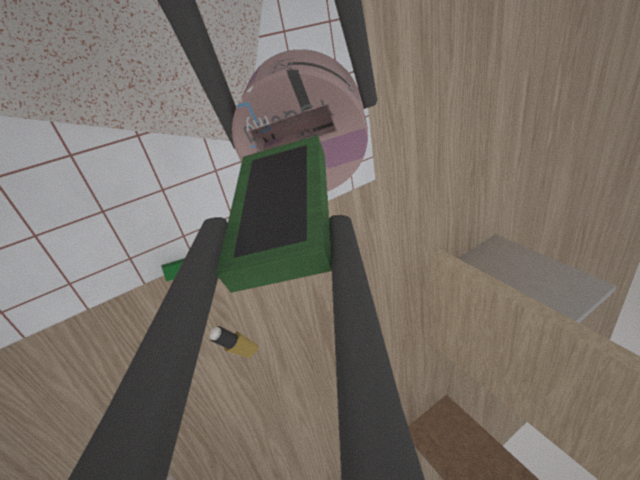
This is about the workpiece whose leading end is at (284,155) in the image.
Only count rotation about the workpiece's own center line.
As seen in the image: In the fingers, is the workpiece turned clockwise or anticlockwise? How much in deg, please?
16.1° anticlockwise
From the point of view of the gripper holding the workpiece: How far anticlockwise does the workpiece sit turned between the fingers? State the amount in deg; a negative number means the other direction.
+16.1
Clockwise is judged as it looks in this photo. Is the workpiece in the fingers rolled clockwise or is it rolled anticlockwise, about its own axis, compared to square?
Anticlockwise
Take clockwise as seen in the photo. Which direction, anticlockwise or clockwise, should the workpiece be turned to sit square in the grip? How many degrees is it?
16.1° clockwise
